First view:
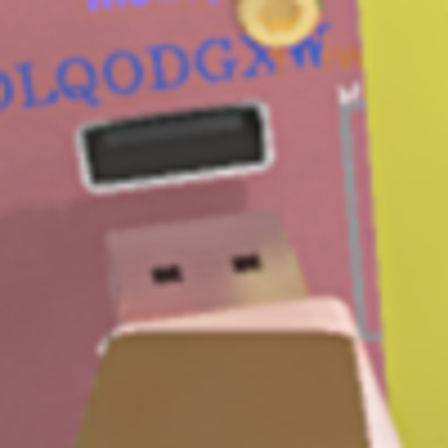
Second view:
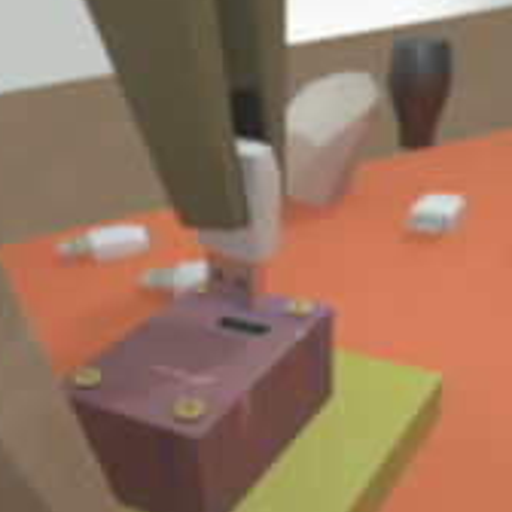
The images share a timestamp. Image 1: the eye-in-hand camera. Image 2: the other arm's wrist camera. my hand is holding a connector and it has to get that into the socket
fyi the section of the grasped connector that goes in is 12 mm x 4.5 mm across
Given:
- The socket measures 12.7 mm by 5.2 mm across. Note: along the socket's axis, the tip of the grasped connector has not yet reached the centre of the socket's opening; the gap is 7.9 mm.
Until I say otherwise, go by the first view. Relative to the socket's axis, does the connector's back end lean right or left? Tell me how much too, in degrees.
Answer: Right, 6°
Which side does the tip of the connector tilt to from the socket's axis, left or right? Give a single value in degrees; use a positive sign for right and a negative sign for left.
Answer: -6
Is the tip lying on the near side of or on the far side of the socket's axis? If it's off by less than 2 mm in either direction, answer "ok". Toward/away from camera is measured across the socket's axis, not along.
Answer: Far side
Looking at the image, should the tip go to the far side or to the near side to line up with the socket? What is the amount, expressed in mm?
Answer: Near side, 3 mm
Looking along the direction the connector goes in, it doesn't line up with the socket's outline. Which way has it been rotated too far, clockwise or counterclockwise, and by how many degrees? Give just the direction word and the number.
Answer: clockwise 4
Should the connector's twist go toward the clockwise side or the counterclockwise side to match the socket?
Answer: counterclockwise
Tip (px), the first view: (192,244)
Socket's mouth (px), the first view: (175,146)
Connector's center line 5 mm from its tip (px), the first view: (206,289)
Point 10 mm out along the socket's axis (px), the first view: (186,231)
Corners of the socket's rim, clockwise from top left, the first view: (80,127), (261,103), (268,163), (90,187)
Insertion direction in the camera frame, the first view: [-0.13, -0.62, 0.78]
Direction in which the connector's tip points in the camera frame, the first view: [-0.22, -0.61, 0.77]
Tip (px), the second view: (235,299)
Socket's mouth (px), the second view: (242,326)
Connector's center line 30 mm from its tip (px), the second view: (237,160)
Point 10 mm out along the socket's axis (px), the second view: (240,284)
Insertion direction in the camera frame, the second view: [0.09, 0.86, 0.50]
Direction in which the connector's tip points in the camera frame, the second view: [0.01, 0.83, 0.55]
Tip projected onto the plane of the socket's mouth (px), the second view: (237,332)
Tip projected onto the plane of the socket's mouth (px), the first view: (183,177)
